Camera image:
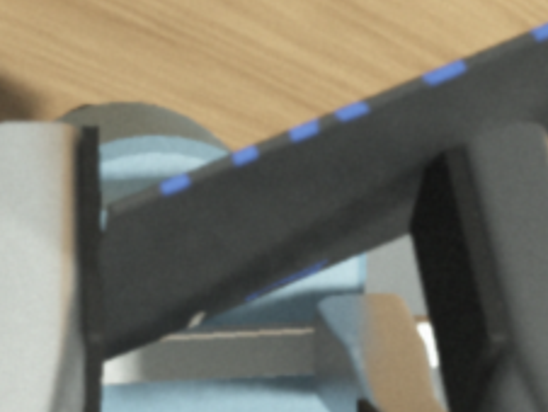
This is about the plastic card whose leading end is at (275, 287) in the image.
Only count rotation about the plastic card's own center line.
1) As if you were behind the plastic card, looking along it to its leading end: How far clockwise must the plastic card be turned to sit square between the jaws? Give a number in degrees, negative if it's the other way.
22.9

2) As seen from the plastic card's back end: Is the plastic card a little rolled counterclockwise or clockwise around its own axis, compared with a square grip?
Counterclockwise
